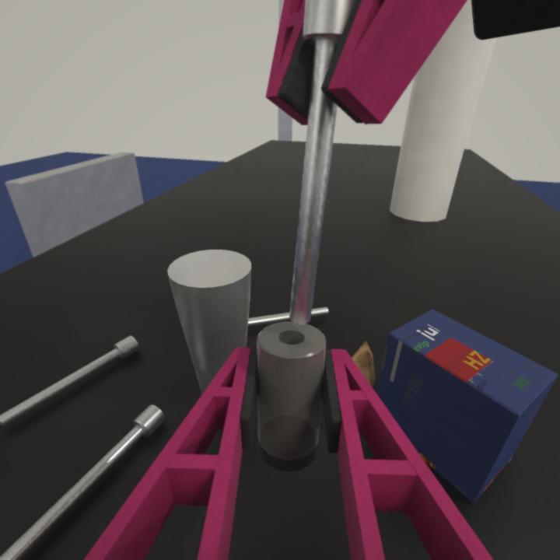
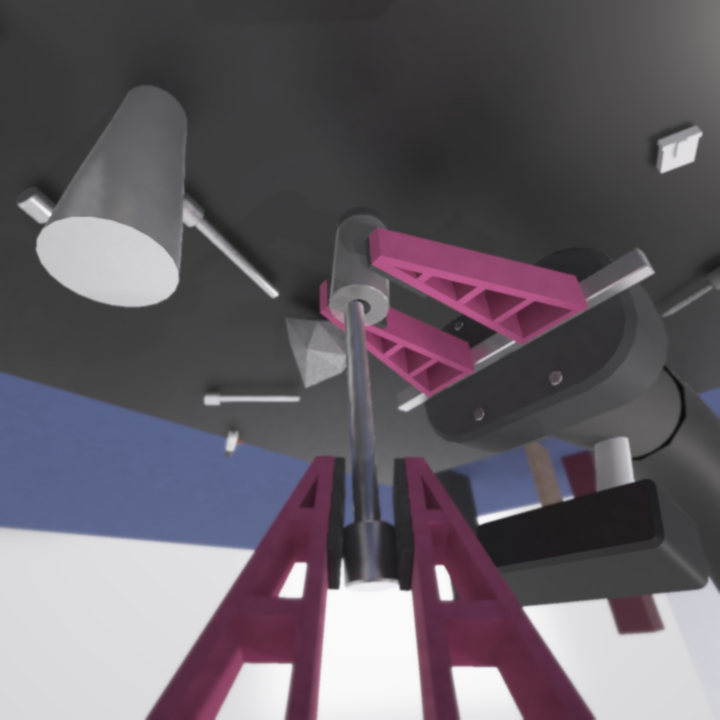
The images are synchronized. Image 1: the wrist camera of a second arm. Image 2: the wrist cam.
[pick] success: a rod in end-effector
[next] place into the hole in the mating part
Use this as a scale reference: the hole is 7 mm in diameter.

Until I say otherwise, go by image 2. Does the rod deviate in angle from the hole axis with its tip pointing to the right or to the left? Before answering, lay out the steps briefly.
Tip at [353, 305]
50 mm back along its center line: [364, 471]
If it were straight, that would be at [343, 472]
The difference has a component of 20.4 px to the right
At about 4.58 px/mm, that's 20.4 / 4.58 = 4.5 mm
Its back end leans asin(4.5 / 50) = 5° that way, so its tip points to the left
So: left

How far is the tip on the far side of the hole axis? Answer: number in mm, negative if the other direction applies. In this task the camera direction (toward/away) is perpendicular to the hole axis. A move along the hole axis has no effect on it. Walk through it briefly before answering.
Image 2: tip at [353, 305], hole at [359, 307]
Image 1: tip at [299, 320], hole at [291, 337]
Let g be the gap along the axis, d the offset away from image 2's camera, and s the offset to the right in image 2
s ≈ -1.7 mm
In image 2 it looks -0.5 mm out along the axis: 0.72 g + 0.69 d + 0.01 s = -0.5
In image 1 it looks 4.4 mm out along the axis: 0.86 g - 0.31 d - 0.41 s = 4.4
Solving: g = 2.9 mm, d = -3.8 mm
So: -3.8

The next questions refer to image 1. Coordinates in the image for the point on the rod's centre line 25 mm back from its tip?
[309, 230]

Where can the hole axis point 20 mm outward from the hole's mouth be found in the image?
[294, 264]

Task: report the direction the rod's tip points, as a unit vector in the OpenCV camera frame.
[-0.07, 0.90, 0.43]

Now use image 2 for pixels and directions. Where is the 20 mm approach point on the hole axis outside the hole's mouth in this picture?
[356, 361]

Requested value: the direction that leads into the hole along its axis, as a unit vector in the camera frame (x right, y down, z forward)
[0.03, -0.80, 0.60]

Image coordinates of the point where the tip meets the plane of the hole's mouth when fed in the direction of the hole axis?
[353, 298]

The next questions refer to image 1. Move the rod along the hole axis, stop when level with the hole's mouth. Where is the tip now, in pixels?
[299, 330]

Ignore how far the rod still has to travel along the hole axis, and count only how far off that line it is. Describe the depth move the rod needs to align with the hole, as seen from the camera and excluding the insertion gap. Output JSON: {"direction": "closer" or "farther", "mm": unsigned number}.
{"direction": "closer", "mm": 3.7}

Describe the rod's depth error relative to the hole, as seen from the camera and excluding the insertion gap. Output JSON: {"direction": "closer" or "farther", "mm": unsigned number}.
{"direction": "farther", "mm": 3.7}
